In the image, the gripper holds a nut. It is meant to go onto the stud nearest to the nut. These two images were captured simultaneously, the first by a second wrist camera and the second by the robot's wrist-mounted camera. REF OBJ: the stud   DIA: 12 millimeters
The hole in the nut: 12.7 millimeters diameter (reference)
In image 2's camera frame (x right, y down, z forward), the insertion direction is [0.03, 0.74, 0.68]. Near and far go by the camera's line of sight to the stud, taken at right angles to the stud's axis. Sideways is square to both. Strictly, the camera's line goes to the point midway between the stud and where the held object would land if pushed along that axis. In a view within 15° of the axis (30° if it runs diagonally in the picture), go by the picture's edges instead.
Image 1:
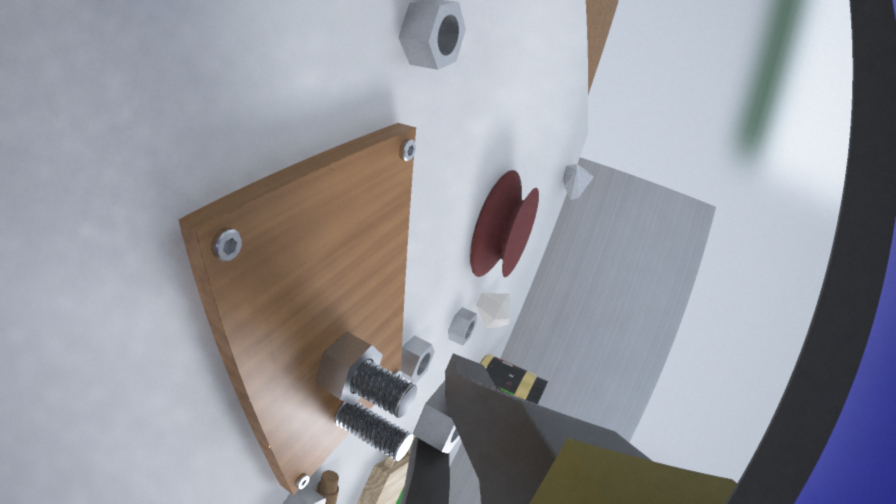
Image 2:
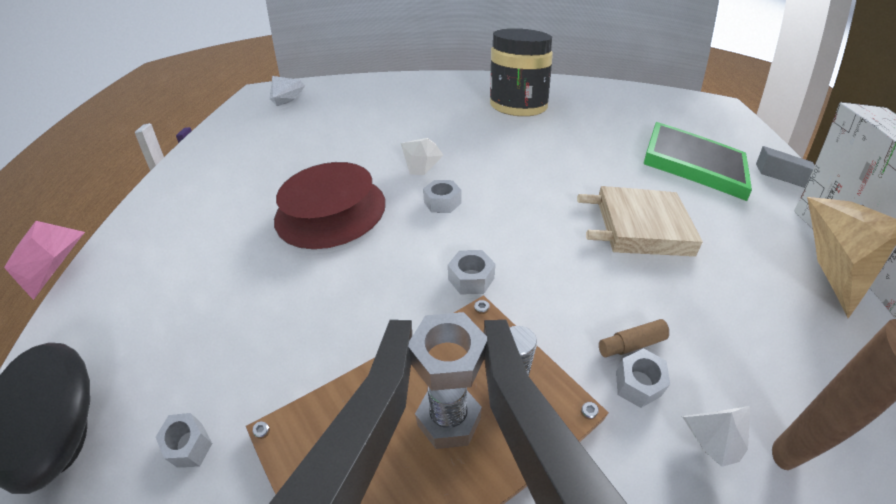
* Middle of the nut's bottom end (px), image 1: (432, 409)
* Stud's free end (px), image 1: (407, 401)
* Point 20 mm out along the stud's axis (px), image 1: (467, 432)
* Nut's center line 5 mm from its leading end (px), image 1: (446, 416)
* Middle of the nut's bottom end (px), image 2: (447, 360)
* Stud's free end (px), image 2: (447, 386)
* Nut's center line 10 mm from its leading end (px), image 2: (447, 342)
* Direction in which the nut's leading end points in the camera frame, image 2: [0.00, 0.71, 0.70]
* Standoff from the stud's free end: 7 mm
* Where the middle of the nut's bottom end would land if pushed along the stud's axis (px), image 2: (448, 372)
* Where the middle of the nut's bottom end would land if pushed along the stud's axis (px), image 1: (414, 399)
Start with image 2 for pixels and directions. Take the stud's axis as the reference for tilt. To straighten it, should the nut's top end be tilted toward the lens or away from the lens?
Away from the lens, 2 degrees.
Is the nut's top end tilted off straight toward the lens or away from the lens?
Toward the lens, 2 degrees.
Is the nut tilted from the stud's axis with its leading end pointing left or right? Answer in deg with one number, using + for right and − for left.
-1
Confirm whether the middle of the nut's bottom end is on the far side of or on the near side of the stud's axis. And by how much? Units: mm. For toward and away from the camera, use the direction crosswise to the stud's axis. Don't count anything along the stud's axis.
Far side, 5 mm
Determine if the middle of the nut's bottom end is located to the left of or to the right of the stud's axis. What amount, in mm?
Right, 1 mm
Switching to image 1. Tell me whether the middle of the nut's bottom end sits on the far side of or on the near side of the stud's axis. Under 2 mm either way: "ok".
Far side
